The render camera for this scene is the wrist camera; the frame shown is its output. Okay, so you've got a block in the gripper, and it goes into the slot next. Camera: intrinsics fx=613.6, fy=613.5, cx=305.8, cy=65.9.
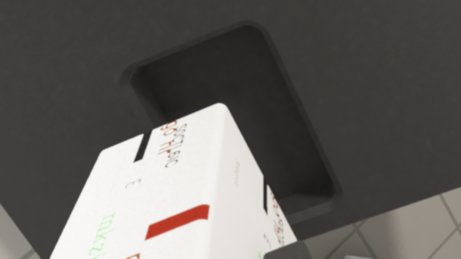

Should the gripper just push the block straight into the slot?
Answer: Not yet. Tilt the block's tail end 3° left, pivoting on its leading end. Shift the block 3.0 mm right and 11.4 mm towards the camera. Then slide it straight in.
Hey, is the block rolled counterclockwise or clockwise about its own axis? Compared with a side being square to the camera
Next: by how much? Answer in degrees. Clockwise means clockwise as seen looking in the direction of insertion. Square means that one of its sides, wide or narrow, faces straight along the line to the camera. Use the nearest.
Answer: Counterclockwise, 32°
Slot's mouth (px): [236, 142]
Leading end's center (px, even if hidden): [209, 211]
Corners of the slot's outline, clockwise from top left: [121, 76], [255, 22], [340, 201], [219, 243]
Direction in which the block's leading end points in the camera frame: [-0.07, -0.38, 0.92]
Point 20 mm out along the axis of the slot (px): [227, 184]
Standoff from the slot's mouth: 16.8 mm
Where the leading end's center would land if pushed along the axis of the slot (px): [218, 174]
